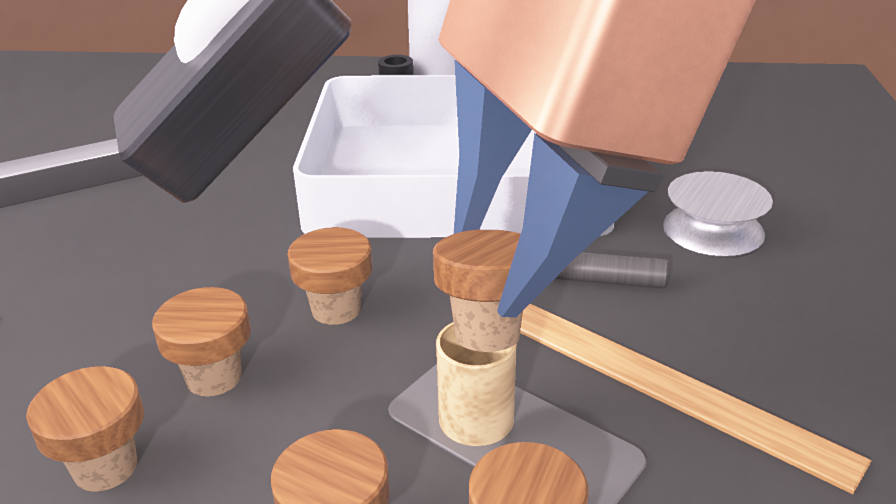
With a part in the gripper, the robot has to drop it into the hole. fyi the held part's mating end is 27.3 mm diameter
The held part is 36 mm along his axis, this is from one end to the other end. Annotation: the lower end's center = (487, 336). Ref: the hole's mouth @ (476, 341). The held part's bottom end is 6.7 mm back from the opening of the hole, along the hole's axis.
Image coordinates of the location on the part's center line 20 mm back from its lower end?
(487, 287)

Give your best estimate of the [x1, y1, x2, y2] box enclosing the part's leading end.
[455, 322, 519, 351]

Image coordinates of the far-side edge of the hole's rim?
(476, 318)

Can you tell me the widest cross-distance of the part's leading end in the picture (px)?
63 px

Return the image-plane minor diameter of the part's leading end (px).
29 px

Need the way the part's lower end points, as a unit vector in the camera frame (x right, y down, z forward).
[0.02, 0.93, 0.37]

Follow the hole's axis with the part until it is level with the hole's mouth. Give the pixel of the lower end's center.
(487, 350)

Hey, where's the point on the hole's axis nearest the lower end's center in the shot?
(476, 327)

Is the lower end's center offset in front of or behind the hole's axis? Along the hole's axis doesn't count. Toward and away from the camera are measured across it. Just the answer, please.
in front

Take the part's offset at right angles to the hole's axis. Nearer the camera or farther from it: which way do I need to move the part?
Farther from it.

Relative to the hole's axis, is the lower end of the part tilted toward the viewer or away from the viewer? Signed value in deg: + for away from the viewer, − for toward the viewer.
-12

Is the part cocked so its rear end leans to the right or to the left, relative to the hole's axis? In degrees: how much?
left, 1°

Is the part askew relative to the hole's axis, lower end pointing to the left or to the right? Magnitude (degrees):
right, 1°
